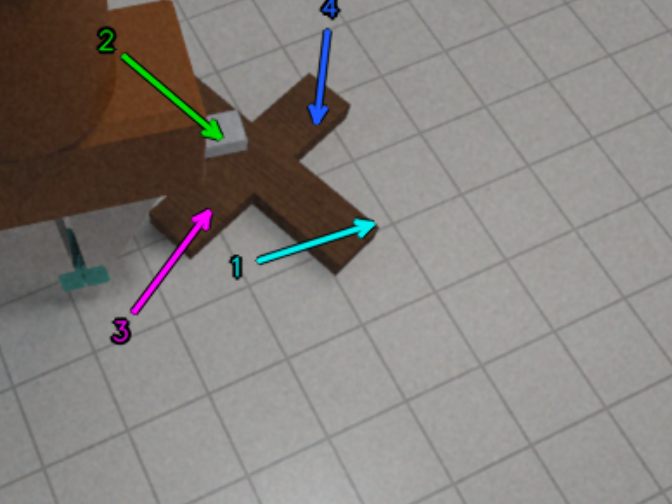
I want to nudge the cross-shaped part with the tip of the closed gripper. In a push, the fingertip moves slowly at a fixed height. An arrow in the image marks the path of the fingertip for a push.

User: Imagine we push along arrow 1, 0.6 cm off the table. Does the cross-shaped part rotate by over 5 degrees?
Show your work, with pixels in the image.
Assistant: The push goes from (259, 260) to (371, 224).
In the image, it goes mostly right.
The center of mass is at (251, 162).
The push's line passes below the center of mass.
Pushing right, below the center of mass, turns it counterclockwise.
Answer: Yes
